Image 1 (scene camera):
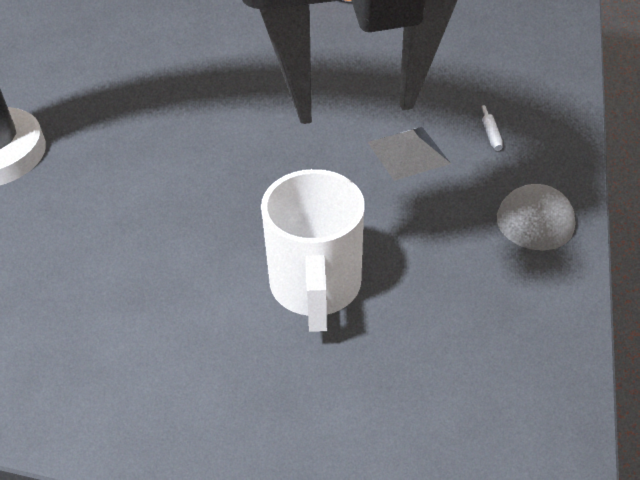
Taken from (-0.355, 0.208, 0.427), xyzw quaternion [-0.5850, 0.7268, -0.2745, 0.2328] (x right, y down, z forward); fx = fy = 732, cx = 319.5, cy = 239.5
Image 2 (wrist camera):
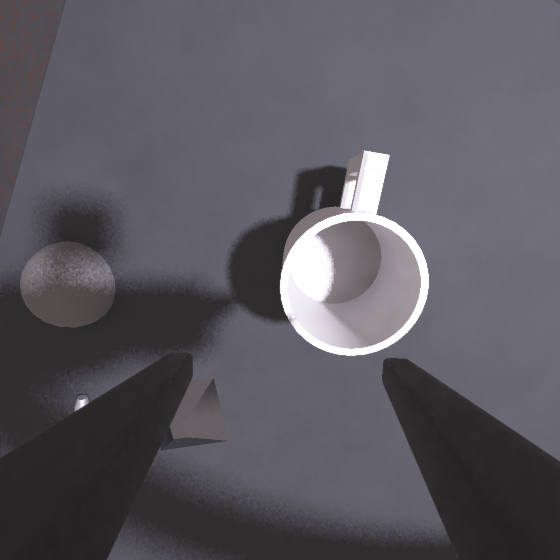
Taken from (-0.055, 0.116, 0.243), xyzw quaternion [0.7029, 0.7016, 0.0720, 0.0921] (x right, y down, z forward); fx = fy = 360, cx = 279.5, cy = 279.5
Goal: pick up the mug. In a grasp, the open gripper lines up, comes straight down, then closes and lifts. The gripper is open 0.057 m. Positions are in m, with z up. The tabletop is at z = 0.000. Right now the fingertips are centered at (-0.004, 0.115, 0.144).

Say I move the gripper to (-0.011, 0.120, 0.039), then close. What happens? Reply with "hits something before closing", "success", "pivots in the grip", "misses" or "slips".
success

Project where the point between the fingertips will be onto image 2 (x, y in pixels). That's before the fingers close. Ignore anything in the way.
(296, 272)

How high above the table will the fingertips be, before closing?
0.039 m

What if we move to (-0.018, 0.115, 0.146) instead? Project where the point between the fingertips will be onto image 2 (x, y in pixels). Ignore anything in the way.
(287, 326)

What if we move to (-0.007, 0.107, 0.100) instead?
(268, 311)
